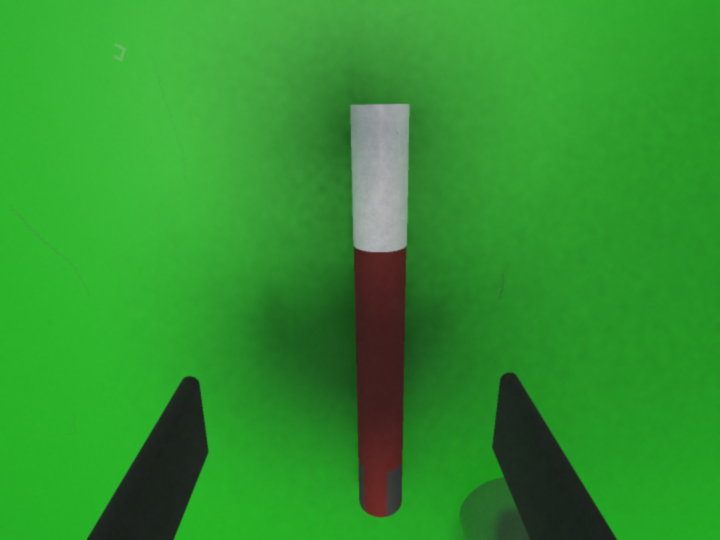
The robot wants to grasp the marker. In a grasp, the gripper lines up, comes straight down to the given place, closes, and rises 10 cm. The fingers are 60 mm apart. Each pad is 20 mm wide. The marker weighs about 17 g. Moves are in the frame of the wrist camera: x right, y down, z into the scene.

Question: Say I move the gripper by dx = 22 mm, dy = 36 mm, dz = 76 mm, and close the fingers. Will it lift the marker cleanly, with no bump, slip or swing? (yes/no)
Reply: yes

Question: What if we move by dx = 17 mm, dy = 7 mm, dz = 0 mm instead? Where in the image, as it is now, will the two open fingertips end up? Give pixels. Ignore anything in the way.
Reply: (288, 449) and (576, 445)

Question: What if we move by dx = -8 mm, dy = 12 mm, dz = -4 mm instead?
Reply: (157, 481) and (458, 476)

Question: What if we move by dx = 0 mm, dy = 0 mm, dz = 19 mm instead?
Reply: (230, 391) and (472, 388)

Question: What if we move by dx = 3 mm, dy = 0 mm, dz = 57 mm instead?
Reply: (270, 361) and (452, 359)
